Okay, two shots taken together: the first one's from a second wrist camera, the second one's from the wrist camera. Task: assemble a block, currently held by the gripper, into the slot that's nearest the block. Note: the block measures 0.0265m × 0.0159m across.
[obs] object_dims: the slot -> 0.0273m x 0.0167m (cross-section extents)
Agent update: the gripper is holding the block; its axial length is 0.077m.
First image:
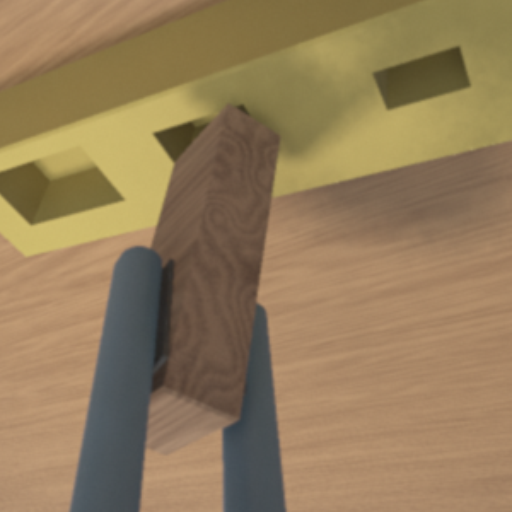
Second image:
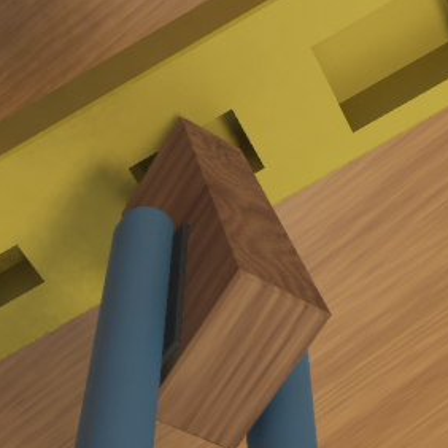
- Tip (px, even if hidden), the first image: (225, 148)
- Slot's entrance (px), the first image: (211, 142)
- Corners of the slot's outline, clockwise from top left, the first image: (151, 133), (243, 103), (271, 151), (182, 175)
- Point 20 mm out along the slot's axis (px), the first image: (197, 197)
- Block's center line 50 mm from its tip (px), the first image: (190, 308)
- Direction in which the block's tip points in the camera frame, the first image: [0.17, -0.78, 0.61]
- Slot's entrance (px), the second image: (197, 168)
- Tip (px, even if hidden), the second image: (180, 180)
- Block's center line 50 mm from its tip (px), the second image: (210, 280)
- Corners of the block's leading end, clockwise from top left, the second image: (181, 118), (236, 149), (179, 239), (124, 211)
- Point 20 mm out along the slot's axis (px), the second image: (209, 200)
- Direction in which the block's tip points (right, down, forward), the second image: [-0.16, -0.39, 0.91]
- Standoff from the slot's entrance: 0.35 cm
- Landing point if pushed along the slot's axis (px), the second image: (178, 175)
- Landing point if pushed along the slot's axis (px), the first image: (227, 139)
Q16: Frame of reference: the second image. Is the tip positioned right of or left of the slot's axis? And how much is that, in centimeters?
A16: Left, 0.46 cm
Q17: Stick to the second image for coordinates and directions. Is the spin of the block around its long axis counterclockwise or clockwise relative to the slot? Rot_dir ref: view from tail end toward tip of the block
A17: Counterclockwise
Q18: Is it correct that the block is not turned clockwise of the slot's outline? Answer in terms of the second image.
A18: Yes
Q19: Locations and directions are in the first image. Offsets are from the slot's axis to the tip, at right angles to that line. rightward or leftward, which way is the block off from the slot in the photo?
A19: rightward
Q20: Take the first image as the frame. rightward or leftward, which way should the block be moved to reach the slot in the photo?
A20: leftward
